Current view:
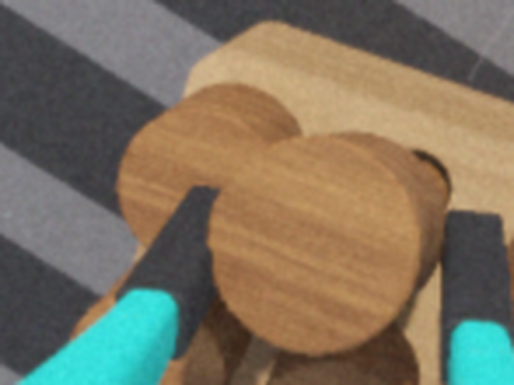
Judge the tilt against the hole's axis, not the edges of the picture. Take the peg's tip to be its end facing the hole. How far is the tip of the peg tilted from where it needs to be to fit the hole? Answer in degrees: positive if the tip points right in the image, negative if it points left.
+6°
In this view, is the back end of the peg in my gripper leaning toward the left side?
Yes
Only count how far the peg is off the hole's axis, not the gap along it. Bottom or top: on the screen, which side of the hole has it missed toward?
top
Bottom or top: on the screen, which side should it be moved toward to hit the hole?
bottom
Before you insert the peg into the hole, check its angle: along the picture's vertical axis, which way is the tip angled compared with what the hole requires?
Down
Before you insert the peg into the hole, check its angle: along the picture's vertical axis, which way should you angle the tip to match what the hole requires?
Up
